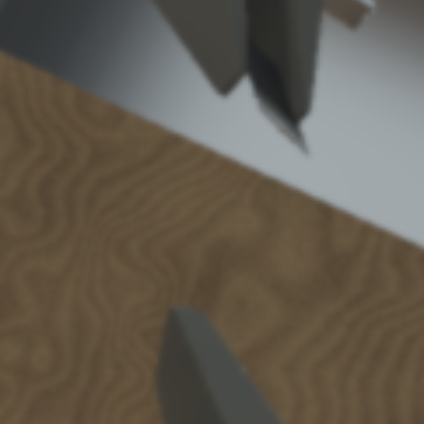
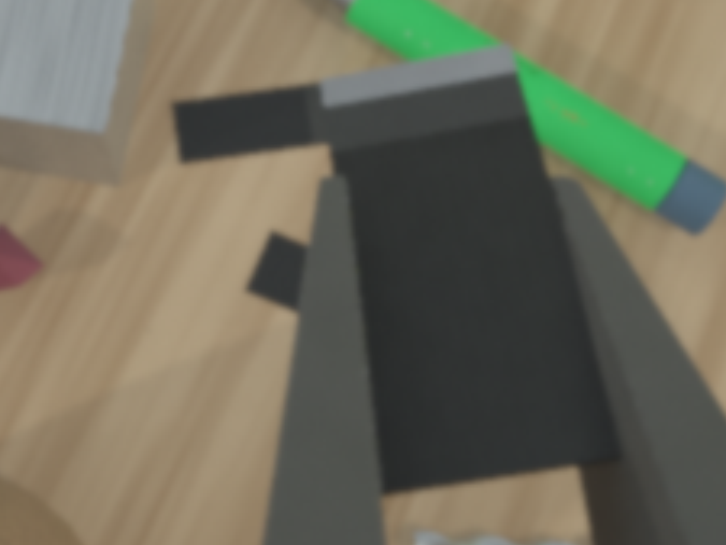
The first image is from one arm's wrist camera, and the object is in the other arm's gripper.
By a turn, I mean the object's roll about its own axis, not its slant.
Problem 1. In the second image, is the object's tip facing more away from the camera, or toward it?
Away
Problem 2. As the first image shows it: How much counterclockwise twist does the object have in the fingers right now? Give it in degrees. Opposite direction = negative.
-12
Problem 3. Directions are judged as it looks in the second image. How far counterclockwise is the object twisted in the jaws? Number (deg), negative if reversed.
12
